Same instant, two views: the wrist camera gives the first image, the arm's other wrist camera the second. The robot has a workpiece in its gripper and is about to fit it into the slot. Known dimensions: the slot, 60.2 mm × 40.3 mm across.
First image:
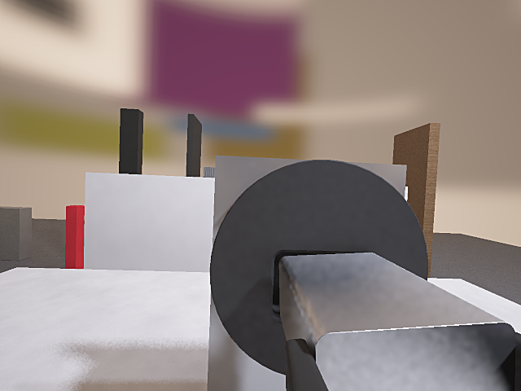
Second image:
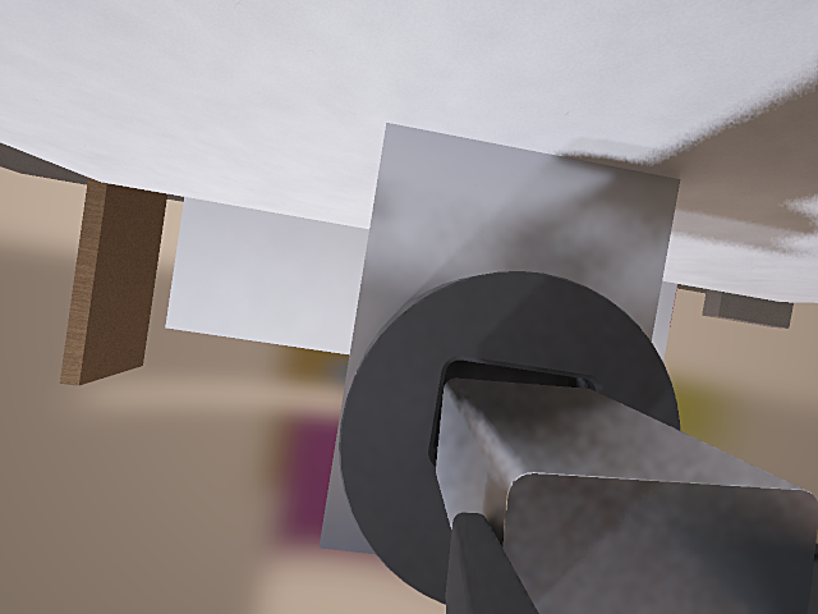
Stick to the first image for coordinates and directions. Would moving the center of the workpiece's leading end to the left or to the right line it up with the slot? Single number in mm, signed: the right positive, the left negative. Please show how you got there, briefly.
Leading end at (329, 286), slot at (323, 287)
Gap along the axis ≈ 5.5 mm
Pushed straight in, it lands at (325, 282)
Its miss has a component of 2.5 px to the right
Scale that way ≈ 1.63 px/mm
Offset = 2.5 / 1.63 = 1.5 mm
Answer: -1.5
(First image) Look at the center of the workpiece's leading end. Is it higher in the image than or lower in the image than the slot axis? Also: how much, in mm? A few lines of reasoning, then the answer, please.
Leading end at (329, 286), slot at (323, 287)
Gap along the axis ≈ 5.5 mm
Pushed straight in, it lands at (325, 282)
Its miss has a component of 4.4 px toward the top of the picture
Scale that way ≈ 1.64 px/mm
Offset = 4.4 / 1.64 = 2.7 mm
Answer: higher, 2.7 mm
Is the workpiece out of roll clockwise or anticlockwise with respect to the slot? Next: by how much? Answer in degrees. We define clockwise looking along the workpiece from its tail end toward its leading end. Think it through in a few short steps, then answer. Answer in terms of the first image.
Across its leading end, its midline runs from (279, 289) to (377, 284)
Matched to the slot, that would run from (279, 286) to (377, 287)
So it's rolled about 4° anticlockwise
Answer: anticlockwise, 4°
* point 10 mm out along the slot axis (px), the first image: (329, 295)
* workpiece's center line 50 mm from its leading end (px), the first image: (380, 348)
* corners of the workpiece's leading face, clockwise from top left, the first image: (278, 256), (377, 252), (378, 316), (280, 322)
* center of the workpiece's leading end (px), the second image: (517, 434)
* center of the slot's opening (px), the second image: (517, 422)
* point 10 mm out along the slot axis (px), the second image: (527, 432)
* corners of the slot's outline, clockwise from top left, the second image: (448, 358), (600, 382), (583, 483), (431, 463)
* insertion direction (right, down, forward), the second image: [-0.06, -0.03, 1.00]
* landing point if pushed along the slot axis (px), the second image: (512, 429)
